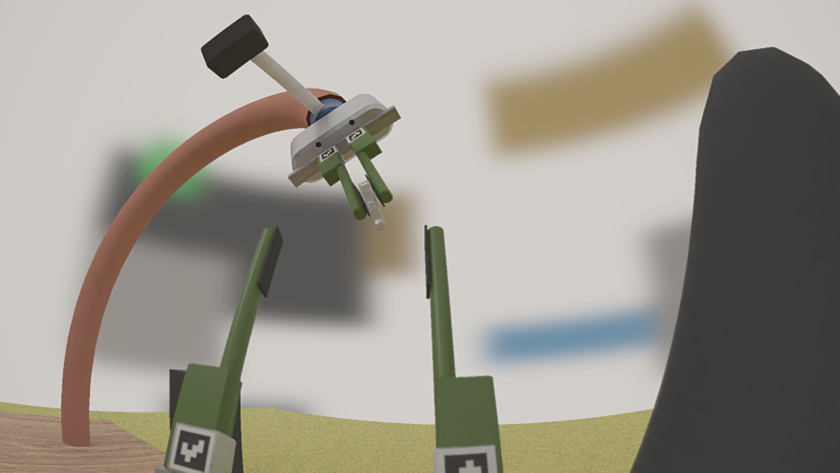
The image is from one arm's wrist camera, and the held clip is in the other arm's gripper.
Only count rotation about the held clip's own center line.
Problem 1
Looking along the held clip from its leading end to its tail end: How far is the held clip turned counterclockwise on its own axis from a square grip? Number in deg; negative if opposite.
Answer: -11.6
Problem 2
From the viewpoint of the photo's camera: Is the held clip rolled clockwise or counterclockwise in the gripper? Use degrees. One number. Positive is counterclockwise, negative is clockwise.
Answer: -11.6
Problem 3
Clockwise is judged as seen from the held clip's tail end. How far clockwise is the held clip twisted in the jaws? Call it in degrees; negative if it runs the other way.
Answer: -11.6
